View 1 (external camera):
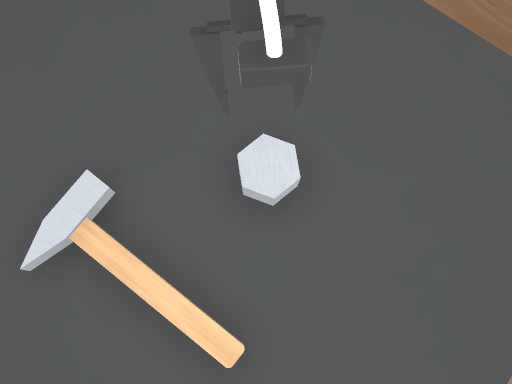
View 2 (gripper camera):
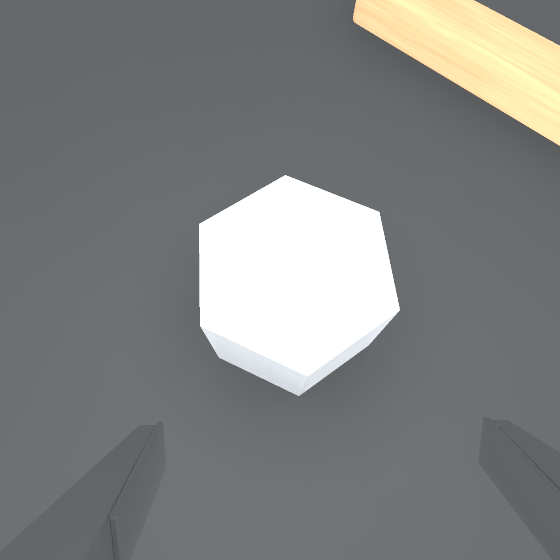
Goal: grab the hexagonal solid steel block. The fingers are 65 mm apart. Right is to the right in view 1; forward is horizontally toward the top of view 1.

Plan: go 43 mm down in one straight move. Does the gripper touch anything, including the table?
No.
